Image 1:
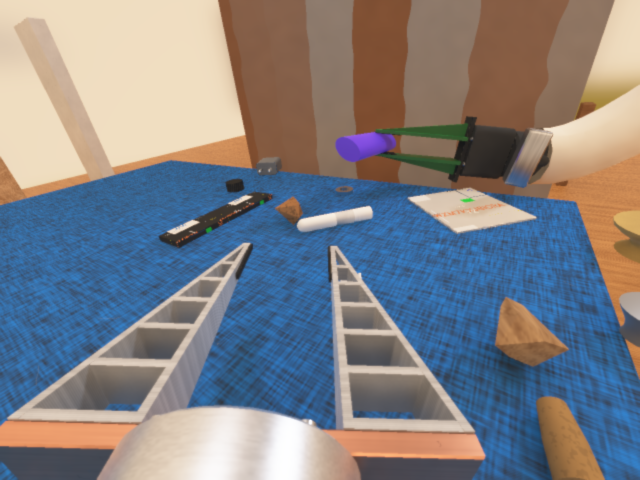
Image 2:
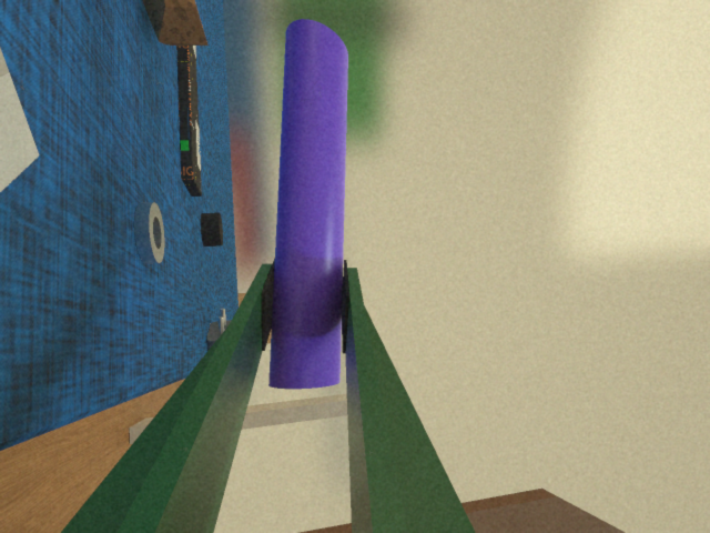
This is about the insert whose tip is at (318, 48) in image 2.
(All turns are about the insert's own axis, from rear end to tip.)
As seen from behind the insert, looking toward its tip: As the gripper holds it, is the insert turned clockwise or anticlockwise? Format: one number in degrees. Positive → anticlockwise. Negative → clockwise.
+26

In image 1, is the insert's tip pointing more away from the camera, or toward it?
toward

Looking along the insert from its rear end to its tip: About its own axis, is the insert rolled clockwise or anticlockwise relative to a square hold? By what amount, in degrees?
anticlockwise, 26°
